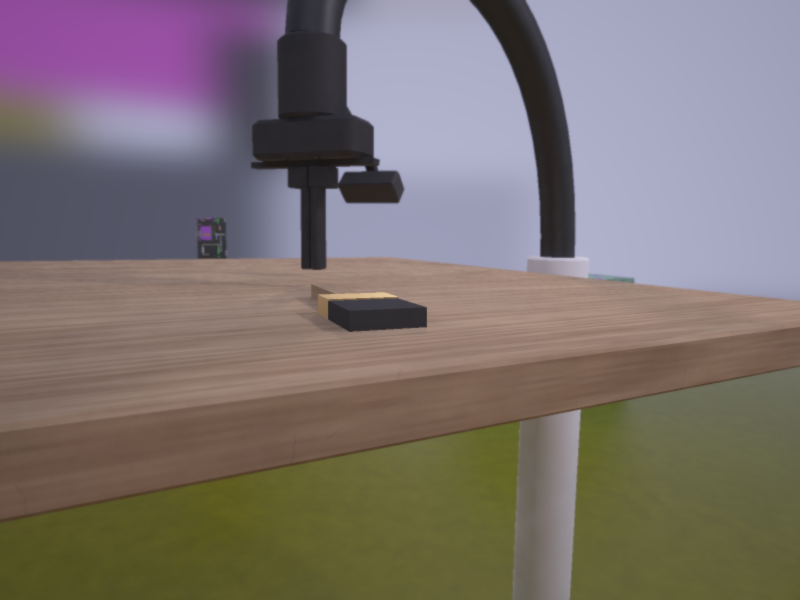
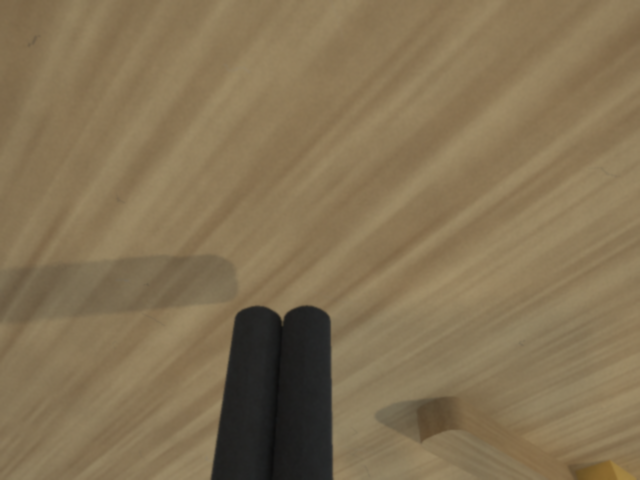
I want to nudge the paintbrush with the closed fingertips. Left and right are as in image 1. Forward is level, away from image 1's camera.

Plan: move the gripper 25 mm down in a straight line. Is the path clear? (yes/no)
no
